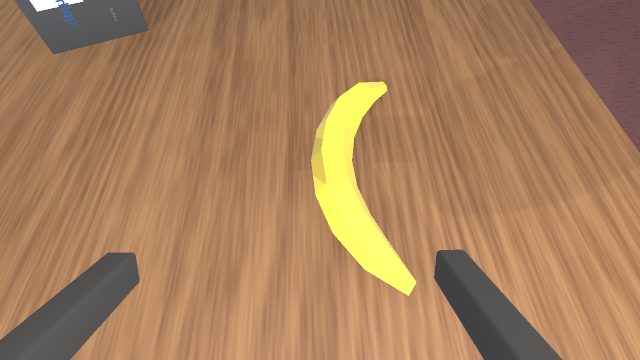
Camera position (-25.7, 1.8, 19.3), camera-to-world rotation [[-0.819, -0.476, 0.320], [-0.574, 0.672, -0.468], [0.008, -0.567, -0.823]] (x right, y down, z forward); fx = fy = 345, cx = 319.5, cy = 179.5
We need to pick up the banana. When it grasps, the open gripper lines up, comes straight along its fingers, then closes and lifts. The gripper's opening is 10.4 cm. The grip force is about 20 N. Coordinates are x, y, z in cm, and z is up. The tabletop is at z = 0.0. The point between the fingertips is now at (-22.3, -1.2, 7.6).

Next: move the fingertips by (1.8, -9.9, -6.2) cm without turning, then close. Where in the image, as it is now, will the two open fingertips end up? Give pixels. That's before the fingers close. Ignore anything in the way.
(286, 166) and (445, 165)

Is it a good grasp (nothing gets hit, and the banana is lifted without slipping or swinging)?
Yes.

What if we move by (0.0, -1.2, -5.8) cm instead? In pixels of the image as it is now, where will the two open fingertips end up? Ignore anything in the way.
(207, 288) and (412, 286)

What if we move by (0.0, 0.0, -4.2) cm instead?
(178, 300) and (408, 298)

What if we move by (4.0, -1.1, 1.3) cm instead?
(78, 170) and (358, 169)

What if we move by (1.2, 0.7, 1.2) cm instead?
(81, 252) and (401, 249)

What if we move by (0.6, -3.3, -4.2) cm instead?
(220, 237) and (426, 235)
